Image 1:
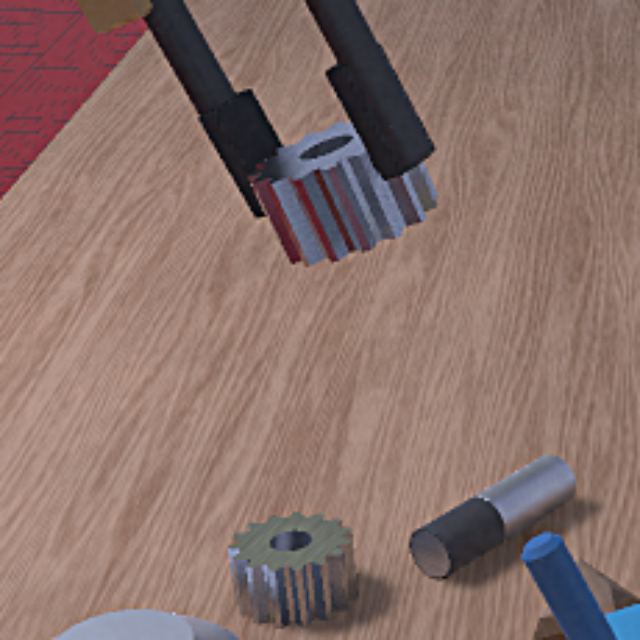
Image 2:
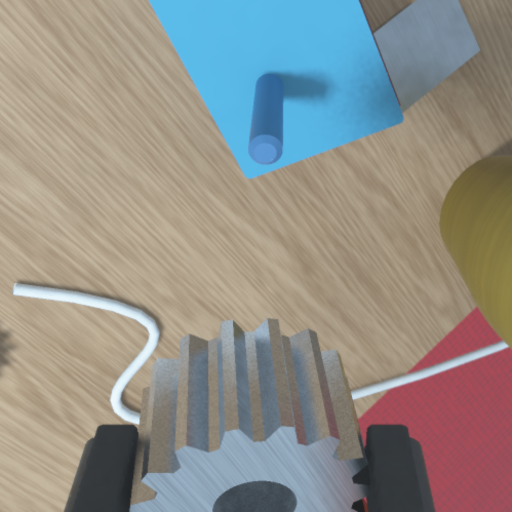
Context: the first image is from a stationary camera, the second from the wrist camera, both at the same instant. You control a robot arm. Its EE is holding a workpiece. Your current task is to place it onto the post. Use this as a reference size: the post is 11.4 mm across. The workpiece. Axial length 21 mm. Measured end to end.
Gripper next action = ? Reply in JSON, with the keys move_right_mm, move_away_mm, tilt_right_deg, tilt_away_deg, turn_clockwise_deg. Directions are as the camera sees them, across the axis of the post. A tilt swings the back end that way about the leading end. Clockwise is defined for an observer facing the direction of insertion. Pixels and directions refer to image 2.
{"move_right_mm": 0.6, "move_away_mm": 0.0, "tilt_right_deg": -7, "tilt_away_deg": 1, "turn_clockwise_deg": 0}
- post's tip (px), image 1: [538, 541]
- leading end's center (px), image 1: [362, 227]
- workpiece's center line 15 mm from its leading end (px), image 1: [336, 169]
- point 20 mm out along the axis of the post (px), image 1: [501, 475]
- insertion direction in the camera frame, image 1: [0.40, 0.83, 0.39]
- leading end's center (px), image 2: [246, 393]
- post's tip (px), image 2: [265, 153]
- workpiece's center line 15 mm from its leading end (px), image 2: [252, 471]
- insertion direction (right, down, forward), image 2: [0.02, -0.46, 0.89]
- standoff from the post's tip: 90.2 mm
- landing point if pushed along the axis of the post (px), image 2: [263, 152]
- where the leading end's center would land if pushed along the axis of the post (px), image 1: [536, 541]
